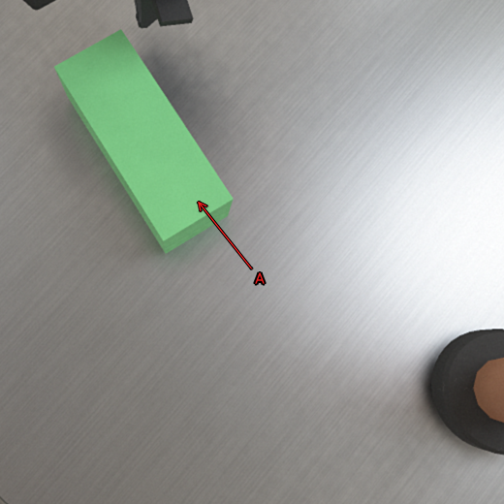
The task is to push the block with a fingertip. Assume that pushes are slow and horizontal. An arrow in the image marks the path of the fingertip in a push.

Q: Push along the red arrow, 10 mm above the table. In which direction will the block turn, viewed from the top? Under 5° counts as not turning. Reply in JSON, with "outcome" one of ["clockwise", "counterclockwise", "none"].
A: {"outcome": "none"}
